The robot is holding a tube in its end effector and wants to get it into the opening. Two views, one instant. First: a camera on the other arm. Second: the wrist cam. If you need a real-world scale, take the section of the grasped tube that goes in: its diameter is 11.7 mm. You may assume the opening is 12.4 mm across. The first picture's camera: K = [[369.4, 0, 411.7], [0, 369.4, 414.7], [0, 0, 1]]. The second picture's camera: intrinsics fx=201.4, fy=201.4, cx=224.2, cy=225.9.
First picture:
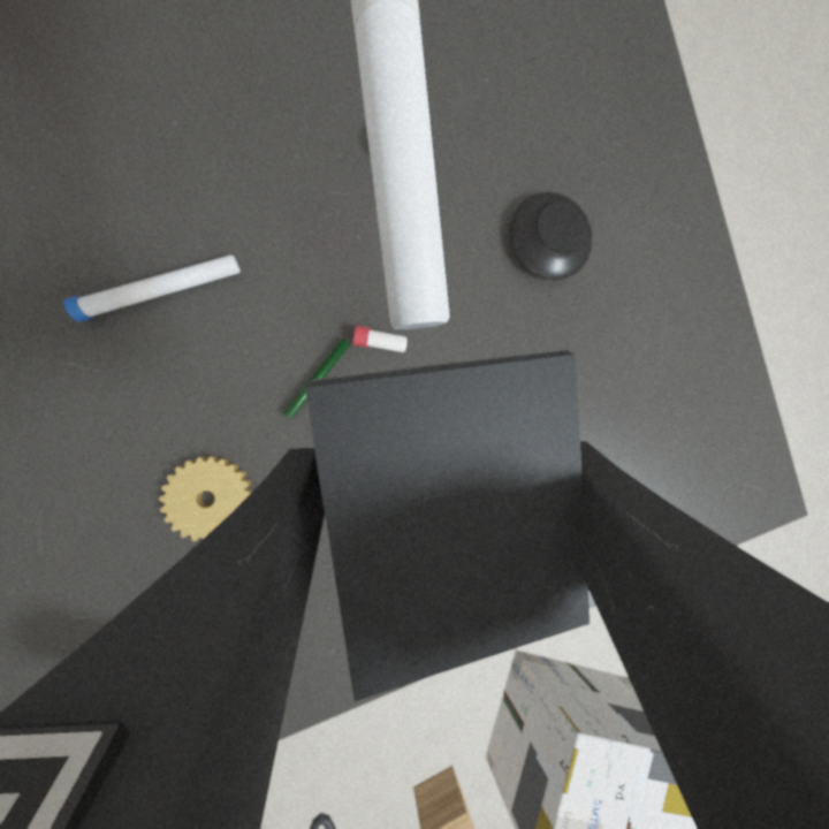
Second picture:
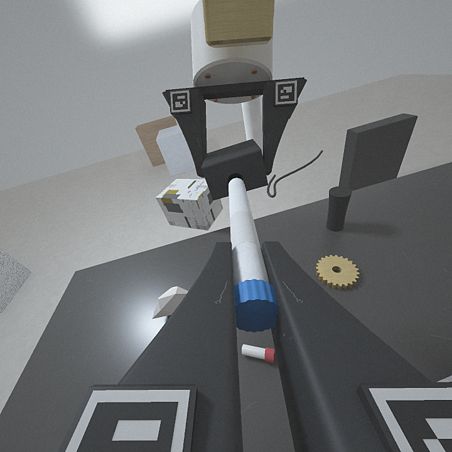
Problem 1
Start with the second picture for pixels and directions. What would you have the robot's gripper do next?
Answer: It's lined up and straight, so guide it straight in.
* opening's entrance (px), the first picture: (424, 366)
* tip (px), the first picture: (420, 325)
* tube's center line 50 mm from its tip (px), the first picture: (389, 47)
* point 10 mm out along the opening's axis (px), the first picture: (419, 316)
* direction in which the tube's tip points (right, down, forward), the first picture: [0.12, 0.98, 0.13]
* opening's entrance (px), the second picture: (235, 181)
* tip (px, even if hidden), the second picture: (236, 185)
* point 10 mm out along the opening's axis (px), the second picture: (236, 186)
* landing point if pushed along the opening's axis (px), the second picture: (235, 181)
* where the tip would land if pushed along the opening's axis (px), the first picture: (424, 366)
